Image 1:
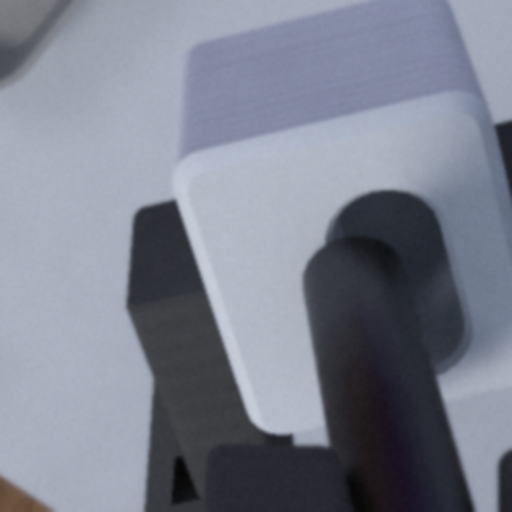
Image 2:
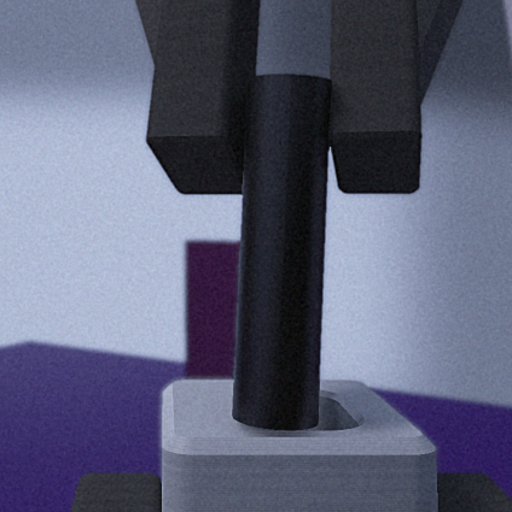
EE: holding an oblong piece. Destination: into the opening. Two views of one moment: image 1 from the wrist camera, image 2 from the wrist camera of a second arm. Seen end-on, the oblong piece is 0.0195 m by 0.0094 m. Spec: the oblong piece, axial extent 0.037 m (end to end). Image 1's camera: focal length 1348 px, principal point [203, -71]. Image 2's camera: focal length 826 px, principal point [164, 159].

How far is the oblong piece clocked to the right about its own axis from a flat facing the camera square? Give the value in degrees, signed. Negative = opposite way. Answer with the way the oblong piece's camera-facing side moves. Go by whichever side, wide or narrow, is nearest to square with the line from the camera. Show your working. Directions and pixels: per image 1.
Across its tip, its midline runs from [310, 335] to [412, 318]
Square to the camera, that would run from [310, 337] to [412, 316]
So it's rolled about 3° to the right
So: +3
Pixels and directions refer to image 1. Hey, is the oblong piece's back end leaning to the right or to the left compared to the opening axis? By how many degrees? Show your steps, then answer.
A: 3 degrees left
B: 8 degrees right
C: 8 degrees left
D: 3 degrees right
Tip at [361, 327]
20 mm back along its center line: [398, 489]
If it were straight, that would be at [385, 492]
The difference has a component of 13.3 px to the right
At about 13.0 px/mm, that's 13.3 / 13.0 = 1.0 mm
Its back end leans asin(1.0 / 20) = 3° that way, so its tip points to the left
So: D
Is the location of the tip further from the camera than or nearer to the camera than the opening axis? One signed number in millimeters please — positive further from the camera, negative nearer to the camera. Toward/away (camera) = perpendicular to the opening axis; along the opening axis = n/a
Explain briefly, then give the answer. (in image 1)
Image 1: tip at [361, 327], opening at [399, 287]
Image 2: tip at [273, 407], opening at [306, 407]
Let g be the gap along the axis, d the offset away from image 1's camera, and s the offset to the right in image 1
s ≈ -4.0 mm
In image 1 it looks 2.9 mm out along the axis: 0.59 g + 0.8 d + 0.02 s = 2.9
In image 2 it looks -0.2 mm out along the axis: 0.97 g - 0.22 d + 0.02 s = -0.2
Solving: g = 0.6 mm, d = 3.3 mm
So: +3.3
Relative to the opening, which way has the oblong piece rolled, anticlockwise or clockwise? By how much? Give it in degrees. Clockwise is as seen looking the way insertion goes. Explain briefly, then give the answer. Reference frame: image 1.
Across its tip, its midline runs from [310, 335] to [412, 318]
Matched to the opening, that would run from [311, 339] to [411, 314]
So it's rolled about 6° clockwise
So: 6 degrees clockwise
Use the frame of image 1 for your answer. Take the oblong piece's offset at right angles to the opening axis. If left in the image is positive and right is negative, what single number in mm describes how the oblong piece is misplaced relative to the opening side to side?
+4.0 mm
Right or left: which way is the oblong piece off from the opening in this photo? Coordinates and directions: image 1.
It's off to the left.
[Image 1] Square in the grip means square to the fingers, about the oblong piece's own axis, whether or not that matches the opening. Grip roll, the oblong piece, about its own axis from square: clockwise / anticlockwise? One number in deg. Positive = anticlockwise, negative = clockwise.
+10
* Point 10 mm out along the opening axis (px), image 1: [414, 360]
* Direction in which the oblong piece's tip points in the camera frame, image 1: [-0.03, -0.35, 0.94]
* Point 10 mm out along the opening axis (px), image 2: [305, 322]
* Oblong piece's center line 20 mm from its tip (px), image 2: [281, 234]
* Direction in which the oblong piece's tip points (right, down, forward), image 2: [-0.05, 1.00, -0.06]
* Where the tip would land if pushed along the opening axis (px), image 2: [273, 413]
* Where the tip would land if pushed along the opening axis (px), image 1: [360, 323]
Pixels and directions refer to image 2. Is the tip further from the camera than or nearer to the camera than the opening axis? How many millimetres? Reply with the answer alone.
3.5 mm nearer
